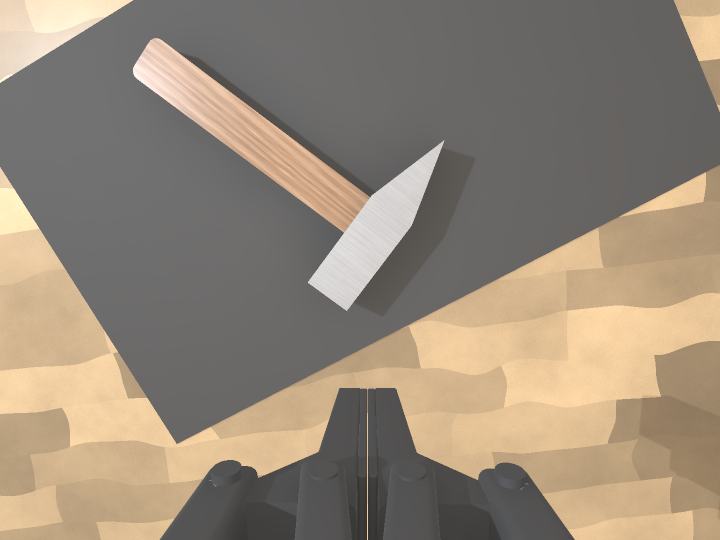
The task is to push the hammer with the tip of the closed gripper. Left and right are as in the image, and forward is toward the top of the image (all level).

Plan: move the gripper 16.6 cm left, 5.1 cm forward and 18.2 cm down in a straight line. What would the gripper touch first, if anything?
Nothing
